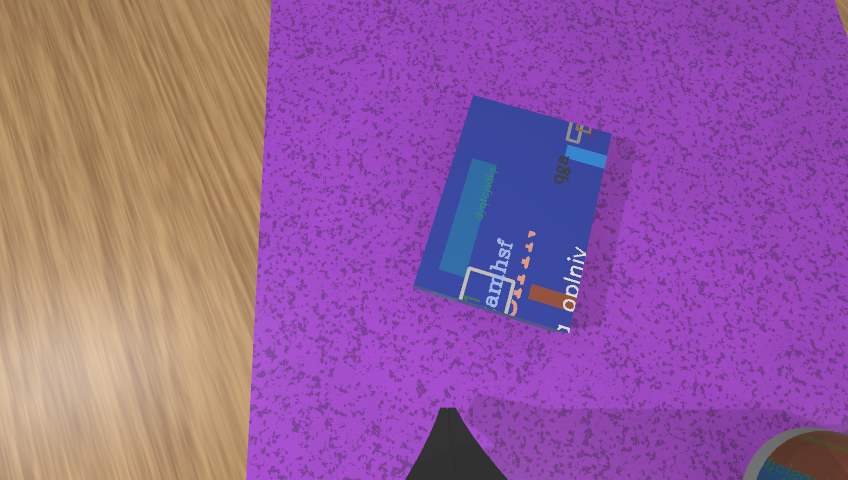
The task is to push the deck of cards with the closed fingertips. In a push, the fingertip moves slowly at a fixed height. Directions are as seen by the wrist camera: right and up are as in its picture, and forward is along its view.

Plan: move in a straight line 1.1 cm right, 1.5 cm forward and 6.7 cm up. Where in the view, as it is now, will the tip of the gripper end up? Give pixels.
(471, 232)

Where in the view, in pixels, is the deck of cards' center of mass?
(512, 211)

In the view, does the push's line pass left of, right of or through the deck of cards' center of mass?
Left of it

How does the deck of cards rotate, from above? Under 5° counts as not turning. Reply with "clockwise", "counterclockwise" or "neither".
clockwise
